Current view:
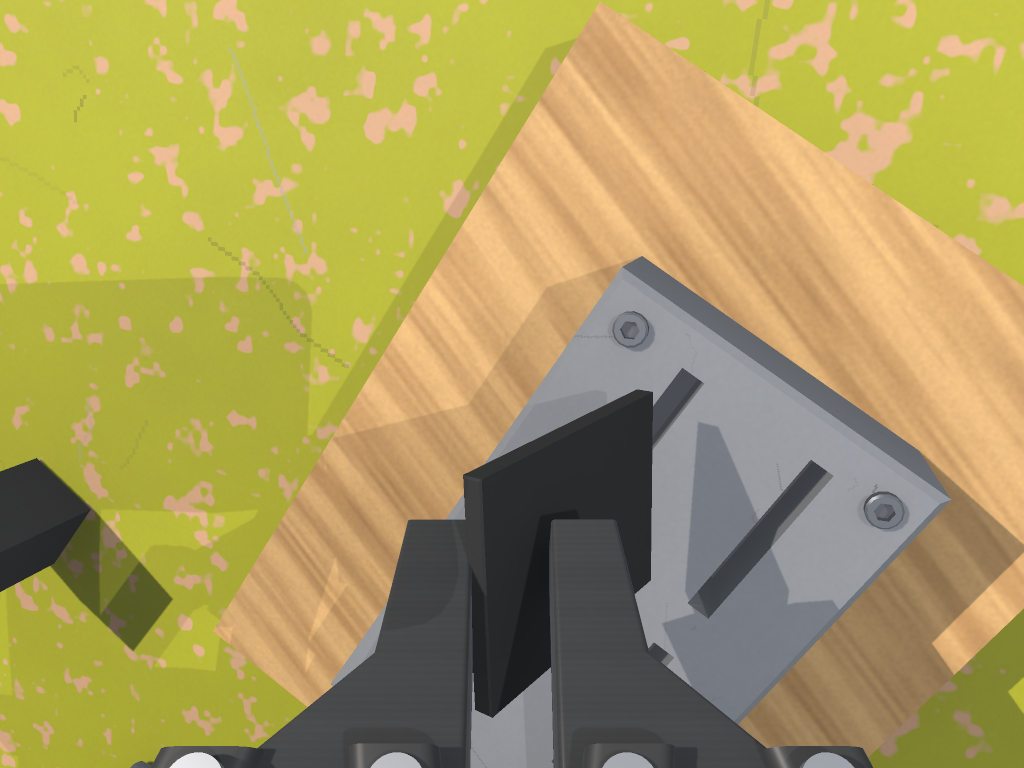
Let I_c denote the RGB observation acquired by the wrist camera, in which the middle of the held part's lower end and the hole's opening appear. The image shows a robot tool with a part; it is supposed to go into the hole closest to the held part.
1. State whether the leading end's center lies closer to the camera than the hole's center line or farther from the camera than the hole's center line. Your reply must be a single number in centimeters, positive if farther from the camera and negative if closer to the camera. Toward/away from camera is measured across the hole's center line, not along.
0.06

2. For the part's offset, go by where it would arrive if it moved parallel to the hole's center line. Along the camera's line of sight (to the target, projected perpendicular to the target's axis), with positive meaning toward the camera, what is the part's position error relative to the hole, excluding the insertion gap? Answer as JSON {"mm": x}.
{"mm": -0.6}

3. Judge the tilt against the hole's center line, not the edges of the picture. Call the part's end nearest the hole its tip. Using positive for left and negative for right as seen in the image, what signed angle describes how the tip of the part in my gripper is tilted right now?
-19°

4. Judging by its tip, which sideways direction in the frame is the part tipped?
Right

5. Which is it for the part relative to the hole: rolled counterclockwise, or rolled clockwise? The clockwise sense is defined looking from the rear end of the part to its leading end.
counterclockwise

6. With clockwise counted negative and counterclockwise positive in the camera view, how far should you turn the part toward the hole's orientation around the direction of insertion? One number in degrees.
-34°

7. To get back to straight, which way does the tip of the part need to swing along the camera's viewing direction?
Away from the camera

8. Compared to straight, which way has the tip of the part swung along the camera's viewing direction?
Toward the camera

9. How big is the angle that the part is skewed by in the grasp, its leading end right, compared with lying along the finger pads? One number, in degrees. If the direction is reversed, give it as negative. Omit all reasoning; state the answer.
37
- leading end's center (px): [644, 486]
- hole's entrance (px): [634, 452]
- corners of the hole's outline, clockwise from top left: [682, 367], [704, 383], [590, 530], [569, 515]
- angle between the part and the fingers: 51°
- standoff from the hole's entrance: 0.88 cm
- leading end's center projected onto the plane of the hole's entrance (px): [652, 464]
